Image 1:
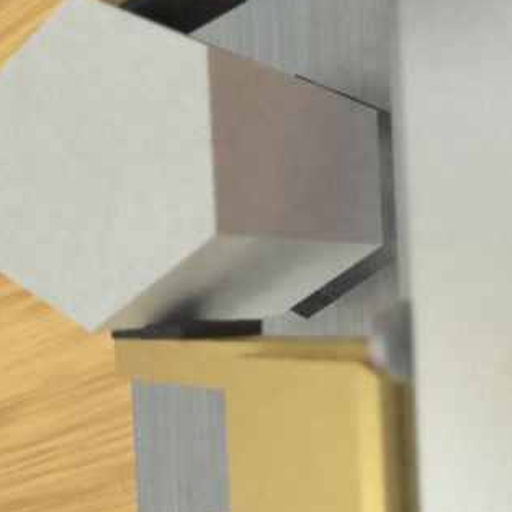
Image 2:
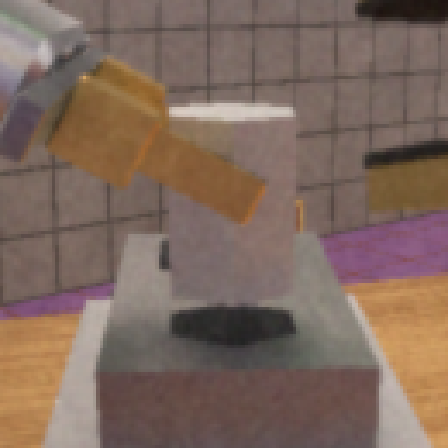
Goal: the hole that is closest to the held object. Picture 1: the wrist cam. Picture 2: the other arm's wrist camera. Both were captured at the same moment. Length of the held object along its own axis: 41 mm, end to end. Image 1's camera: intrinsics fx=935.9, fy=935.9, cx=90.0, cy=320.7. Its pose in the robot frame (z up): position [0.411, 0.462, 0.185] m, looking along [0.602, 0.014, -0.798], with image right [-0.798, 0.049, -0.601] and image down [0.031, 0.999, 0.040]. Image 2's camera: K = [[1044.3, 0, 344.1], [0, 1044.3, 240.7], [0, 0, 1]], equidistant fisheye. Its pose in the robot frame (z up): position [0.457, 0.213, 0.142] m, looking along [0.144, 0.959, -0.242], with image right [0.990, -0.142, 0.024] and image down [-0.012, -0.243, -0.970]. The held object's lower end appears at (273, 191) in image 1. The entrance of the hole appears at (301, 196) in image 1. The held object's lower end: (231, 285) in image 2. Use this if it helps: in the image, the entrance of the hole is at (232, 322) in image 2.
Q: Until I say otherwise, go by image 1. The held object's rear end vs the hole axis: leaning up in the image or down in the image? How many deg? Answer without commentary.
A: 0°
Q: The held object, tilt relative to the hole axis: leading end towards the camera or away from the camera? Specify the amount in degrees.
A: 0°
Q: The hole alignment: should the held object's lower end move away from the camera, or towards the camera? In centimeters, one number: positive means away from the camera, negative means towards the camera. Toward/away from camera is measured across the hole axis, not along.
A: 0.0
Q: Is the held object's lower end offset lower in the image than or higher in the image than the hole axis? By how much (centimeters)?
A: 0.0 cm
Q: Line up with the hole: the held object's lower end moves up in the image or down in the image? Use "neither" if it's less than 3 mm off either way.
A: neither
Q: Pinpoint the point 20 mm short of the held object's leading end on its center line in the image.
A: (194, 179)
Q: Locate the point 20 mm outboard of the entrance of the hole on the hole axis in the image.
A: (232, 185)
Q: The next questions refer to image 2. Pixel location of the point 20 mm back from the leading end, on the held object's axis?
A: (231, 202)
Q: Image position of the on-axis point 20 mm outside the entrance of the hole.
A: (231, 240)
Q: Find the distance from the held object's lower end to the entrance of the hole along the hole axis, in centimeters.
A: 0.9 cm
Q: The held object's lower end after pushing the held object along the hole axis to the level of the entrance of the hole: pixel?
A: (231, 322)
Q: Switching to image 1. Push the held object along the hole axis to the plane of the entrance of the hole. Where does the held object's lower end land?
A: (302, 195)
